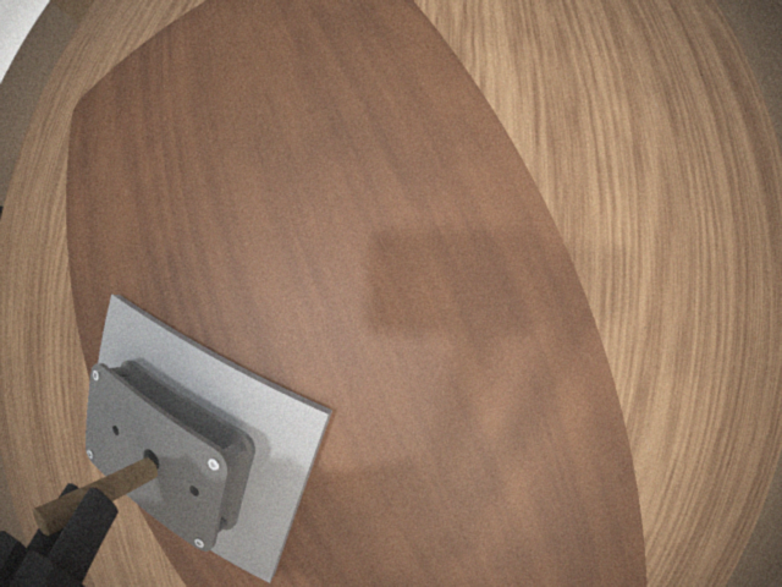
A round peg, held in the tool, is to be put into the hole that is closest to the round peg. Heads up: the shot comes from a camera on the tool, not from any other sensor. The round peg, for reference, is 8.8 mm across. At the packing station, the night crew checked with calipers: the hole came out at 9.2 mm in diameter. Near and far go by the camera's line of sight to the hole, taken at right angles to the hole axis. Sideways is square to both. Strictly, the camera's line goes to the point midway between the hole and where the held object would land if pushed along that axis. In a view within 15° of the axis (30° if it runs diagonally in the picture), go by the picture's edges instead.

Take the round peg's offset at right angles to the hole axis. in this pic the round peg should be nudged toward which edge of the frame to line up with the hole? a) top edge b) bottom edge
a
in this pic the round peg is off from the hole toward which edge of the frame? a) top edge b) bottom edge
b
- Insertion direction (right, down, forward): [0.10, 0.07, 0.99]
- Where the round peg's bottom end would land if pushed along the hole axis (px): x=155, y=465
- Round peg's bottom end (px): x=151, y=467
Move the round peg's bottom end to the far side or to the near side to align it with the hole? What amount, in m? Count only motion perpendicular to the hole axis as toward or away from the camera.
Far side, 0.0007 m
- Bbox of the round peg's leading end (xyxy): [144, 458, 157, 476]
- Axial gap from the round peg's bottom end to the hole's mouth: 0.0025 m
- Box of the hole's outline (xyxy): [143, 449, 159, 470]
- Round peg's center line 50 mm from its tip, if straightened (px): x=51, y=514
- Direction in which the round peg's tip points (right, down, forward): [0.13, 0.04, 0.99]
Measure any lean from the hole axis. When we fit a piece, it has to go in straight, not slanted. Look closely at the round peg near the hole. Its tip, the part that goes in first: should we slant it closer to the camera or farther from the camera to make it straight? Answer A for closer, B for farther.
B
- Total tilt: 2°
